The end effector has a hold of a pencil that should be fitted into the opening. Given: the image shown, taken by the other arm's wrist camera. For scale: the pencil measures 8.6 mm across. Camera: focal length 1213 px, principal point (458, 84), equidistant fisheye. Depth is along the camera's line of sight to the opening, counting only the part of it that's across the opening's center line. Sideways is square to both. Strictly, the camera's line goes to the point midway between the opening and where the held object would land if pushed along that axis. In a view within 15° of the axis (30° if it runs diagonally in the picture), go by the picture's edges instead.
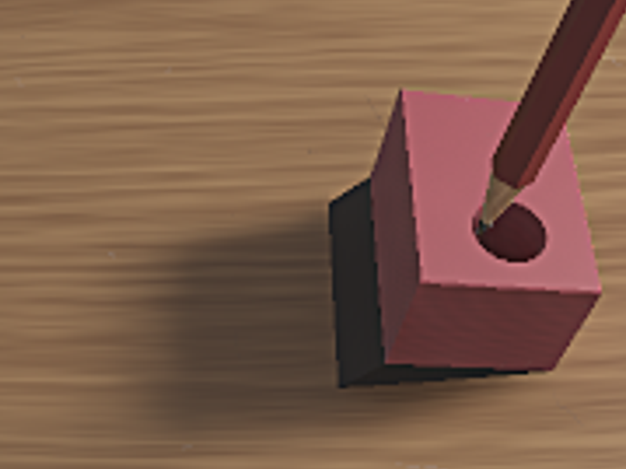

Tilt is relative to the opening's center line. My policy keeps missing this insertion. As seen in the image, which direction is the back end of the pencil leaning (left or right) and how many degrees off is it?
Right, 2.0 degrees

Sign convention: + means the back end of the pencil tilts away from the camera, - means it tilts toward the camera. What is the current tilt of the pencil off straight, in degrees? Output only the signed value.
+6.2

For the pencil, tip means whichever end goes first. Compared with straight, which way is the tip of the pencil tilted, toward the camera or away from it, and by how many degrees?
Toward the camera, 6.2°

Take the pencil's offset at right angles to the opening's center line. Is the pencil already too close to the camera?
Yes

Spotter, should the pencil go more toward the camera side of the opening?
No

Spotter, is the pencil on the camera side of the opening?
Yes

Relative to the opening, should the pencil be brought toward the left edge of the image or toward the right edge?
It should be brought toward the right edge.

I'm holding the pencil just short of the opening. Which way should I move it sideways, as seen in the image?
Right.

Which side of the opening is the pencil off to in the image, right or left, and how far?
Left, 5 mm
